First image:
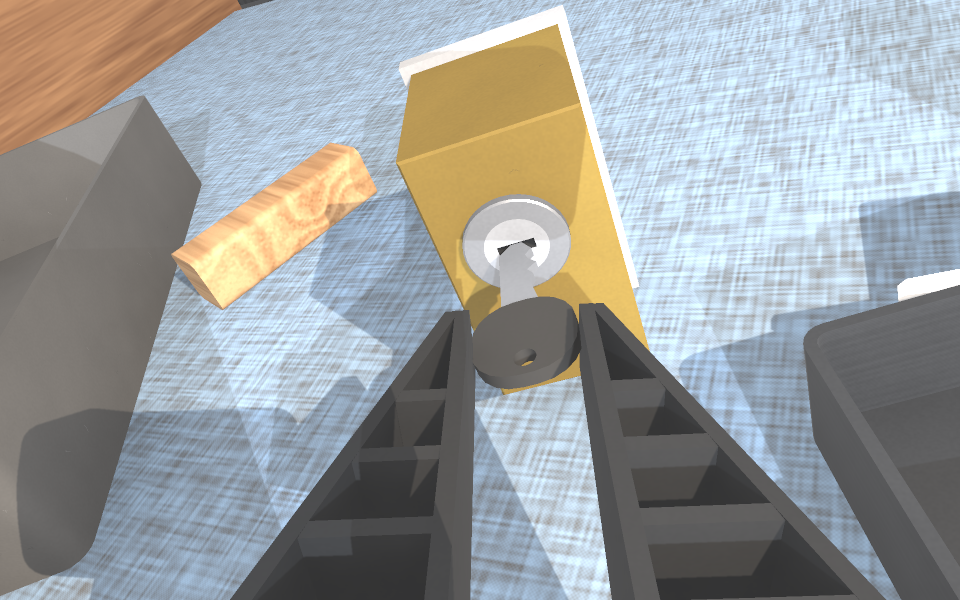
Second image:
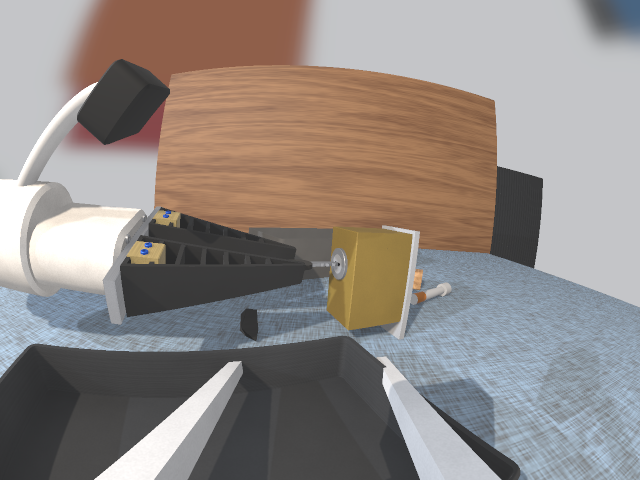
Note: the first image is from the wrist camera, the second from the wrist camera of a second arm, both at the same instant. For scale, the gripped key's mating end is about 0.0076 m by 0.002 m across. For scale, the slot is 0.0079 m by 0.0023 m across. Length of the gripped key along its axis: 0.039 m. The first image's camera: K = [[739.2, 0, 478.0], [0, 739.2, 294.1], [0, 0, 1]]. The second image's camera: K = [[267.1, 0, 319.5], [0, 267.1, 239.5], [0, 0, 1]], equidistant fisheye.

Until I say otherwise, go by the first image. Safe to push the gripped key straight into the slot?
Yes. It's lined up and straight, so push it straight in.
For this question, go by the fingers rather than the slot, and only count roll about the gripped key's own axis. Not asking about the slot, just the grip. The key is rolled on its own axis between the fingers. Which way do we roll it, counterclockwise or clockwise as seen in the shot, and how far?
Clockwise, 15°
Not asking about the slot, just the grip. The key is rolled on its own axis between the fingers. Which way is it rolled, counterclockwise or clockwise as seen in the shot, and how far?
Counterclockwise, 15°
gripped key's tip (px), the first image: (517, 247)
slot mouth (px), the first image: (516, 247)
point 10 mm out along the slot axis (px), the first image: (519, 275)
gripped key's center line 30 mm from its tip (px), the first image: (525, 343)
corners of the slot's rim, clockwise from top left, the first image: (496, 248), (533, 237), (536, 246), (500, 256)
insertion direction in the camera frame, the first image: [-0.01, -0.61, 0.79]
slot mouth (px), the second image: (337, 263)
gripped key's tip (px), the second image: (337, 263)
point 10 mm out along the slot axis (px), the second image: (324, 264)
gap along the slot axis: 0.2 mm
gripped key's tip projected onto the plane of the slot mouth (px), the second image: (337, 263)
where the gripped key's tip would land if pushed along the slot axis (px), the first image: (517, 246)
